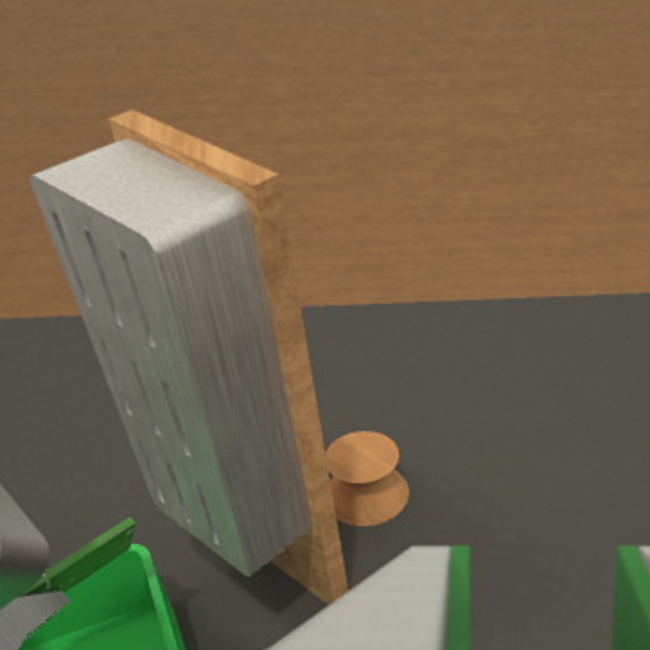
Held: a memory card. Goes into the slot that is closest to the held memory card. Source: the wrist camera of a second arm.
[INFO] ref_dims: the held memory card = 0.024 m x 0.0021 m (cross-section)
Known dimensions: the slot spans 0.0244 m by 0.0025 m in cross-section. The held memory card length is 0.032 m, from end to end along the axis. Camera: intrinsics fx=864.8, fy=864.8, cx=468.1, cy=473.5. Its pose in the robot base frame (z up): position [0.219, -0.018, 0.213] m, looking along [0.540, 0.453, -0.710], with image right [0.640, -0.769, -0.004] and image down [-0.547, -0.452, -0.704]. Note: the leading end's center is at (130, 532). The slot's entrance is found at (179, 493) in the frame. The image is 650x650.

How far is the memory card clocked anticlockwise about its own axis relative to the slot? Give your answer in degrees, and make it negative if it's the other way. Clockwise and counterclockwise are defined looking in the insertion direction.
-31
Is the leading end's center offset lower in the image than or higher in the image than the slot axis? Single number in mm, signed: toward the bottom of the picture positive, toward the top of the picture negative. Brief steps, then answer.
Leading end at (130, 532), slot at (179, 493)
Gap along the axis ≈ 16.1 mm
Pushed straight in, it lands at (178, 499)
Its miss has a component of 5.1 px toward the bottom of the picture
Scale that way ≈ 3.6 px/mm
Offset = 5.1 / 3.6 = 1.4 mm
Answer: 1.4
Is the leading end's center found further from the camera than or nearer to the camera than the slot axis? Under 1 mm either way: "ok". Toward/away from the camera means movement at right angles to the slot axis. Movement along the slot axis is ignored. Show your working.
Leading end at (130, 532), slot at (179, 493)
Gap along the axis ≈ 16.1 mm
Pushed straight in, it lands at (178, 499)
Its miss has a component of 3.8 px further from the camera
Scale that way ≈ 1.09 px/mm
Offset = 3.8 / 1.09 = 3.5 mm
Answer: further
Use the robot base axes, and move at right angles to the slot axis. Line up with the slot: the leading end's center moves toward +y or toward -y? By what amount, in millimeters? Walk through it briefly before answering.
Move toward the bottom of the picture ≈ -1.4 mm, along [0.00, -0.72, -0.69]
Move further from the camera ≈ -3.5 mm, along [0.00, 0.69, -0.72]
y: -1.4 × -0.72 + -3.5 × 0.69 = -1.4 mm
Answer: -y, 1.4 mm
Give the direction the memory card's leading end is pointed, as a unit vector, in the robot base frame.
[1.00, -0.03, 0.00]
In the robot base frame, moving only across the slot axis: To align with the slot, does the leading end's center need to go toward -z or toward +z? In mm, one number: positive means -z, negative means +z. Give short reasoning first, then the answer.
Move toward the bottom of the picture ≈ -1.4 mm, along [0.00, -0.72, -0.69]
Move further from the camera ≈ -3.5 mm, along [0.00, 0.69, -0.72]
z: -1.4 × -0.69 + -3.5 × -0.72 = 3.5 mm
Answer: -3.5
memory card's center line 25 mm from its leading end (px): (47, 587)
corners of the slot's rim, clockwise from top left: (165, 460), (170, 464), (191, 524), (186, 520)
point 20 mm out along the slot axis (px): (117, 535)
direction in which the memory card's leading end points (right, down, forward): [0.66, -0.53, 0.53]
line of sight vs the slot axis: 73 degrees
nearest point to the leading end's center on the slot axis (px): (130, 526)
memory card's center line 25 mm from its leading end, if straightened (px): (48, 589)
